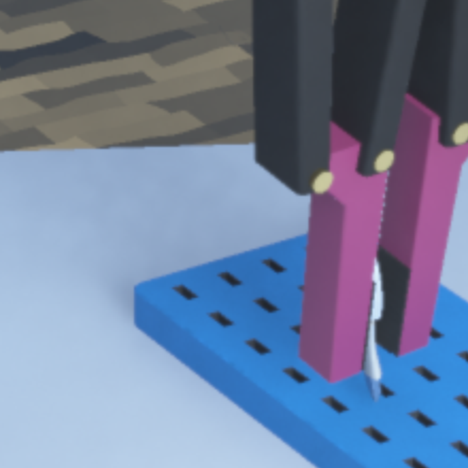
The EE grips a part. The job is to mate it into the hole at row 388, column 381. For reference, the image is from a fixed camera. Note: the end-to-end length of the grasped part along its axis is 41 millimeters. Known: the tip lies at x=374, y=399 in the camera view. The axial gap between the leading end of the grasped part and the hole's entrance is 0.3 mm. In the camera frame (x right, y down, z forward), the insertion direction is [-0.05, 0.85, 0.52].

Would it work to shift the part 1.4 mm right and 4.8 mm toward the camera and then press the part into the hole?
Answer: No. That move goes the wrong way. Tilt the part's back end 7° right and 5° away from the camera, pivoting on its tip. Roll it 17° counterclockwise, as seen from its back end. Shift the part 1.4 mm right and 4.8 mm away from the camera. Then slide it straight in.
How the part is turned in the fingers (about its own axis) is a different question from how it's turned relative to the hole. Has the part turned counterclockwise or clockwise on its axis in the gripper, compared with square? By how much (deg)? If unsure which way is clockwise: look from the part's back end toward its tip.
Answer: Unclear from this view: probably between 27° clockwise and 10° counterclockwise. A closer look or another angle would help.
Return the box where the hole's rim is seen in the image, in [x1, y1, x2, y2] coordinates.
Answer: [367, 380, 394, 396]
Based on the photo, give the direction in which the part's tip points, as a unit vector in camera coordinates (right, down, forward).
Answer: [0.08, 0.79, 0.60]
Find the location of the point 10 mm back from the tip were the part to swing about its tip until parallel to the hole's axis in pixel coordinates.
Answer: x=375, y=357
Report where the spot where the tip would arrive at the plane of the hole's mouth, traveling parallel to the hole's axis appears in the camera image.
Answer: x=374, y=400
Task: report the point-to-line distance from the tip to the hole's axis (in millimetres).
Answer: 5.0
